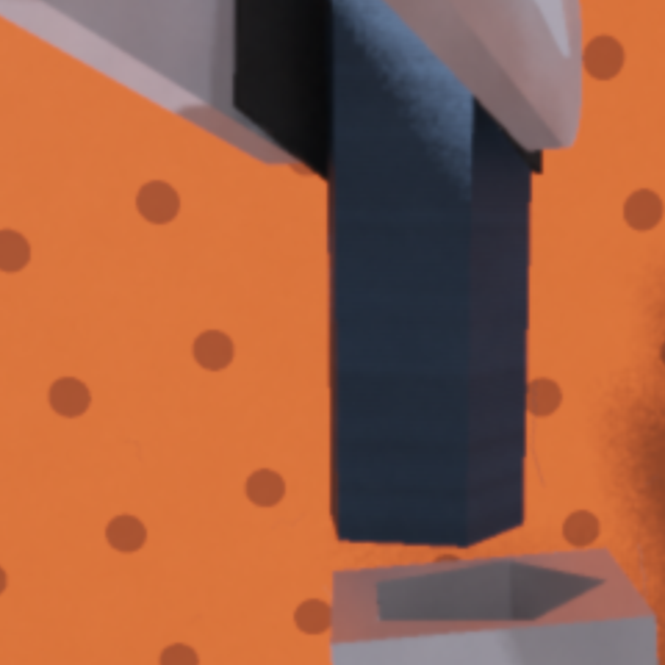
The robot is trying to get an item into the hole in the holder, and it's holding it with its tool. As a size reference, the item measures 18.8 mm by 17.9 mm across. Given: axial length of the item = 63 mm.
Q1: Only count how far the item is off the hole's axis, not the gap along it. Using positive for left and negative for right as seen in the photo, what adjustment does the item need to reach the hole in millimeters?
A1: -5 mm
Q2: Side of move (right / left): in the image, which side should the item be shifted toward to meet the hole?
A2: Right
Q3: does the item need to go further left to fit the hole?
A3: no
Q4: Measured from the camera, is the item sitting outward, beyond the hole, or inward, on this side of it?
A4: Outward
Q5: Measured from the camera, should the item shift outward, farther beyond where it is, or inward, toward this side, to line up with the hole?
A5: Inward
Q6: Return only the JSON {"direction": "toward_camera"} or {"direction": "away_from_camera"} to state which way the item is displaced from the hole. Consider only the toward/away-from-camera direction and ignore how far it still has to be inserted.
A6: {"direction": "away_from_camera"}
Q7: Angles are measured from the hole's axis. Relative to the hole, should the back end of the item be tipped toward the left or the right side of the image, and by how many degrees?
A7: Toward the left side, 5 degrees
